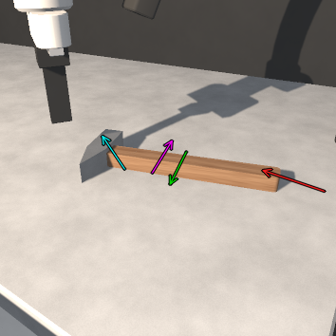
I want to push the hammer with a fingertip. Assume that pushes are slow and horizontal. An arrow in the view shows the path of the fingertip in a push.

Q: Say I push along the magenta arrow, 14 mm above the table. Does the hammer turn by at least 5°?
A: Yes
